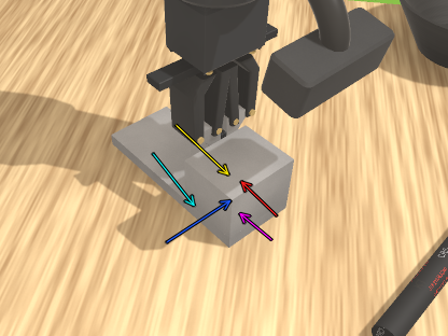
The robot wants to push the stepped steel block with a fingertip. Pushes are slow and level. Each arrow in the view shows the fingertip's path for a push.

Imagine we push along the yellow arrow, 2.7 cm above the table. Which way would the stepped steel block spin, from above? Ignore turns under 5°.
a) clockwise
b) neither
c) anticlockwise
b
